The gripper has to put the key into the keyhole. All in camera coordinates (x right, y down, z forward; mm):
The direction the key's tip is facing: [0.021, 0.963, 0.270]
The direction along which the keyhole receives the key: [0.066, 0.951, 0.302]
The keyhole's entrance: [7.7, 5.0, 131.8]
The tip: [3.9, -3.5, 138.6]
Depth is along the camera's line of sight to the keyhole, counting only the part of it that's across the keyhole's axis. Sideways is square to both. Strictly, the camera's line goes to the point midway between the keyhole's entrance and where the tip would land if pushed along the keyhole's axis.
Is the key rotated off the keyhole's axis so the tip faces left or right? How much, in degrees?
2.5° left

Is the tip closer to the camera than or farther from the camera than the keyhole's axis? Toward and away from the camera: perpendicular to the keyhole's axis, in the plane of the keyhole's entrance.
farther

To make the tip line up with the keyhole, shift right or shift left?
right

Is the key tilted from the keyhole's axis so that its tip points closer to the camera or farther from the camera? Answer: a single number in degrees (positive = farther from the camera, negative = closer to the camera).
-2.0
